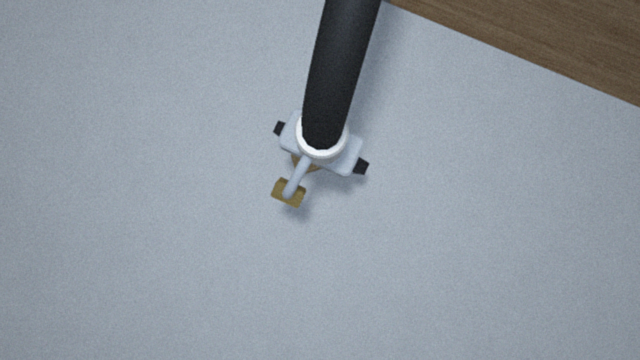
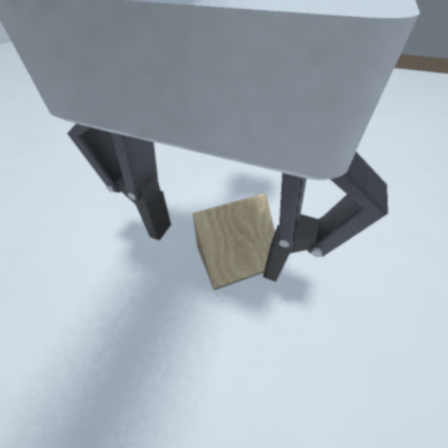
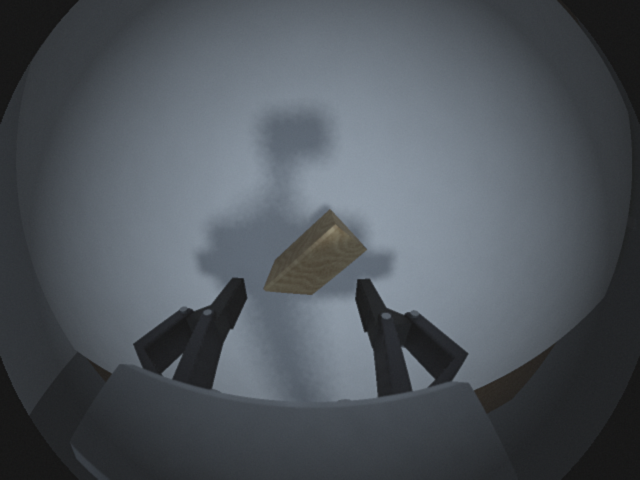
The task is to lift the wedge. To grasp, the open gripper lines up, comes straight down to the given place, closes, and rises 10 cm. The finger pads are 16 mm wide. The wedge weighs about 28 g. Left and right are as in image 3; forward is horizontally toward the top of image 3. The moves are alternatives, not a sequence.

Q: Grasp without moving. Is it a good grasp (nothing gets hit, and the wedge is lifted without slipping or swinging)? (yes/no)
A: no

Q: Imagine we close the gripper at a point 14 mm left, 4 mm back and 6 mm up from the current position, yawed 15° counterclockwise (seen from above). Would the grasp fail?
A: Yes

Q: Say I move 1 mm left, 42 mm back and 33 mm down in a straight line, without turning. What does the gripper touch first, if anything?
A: The table
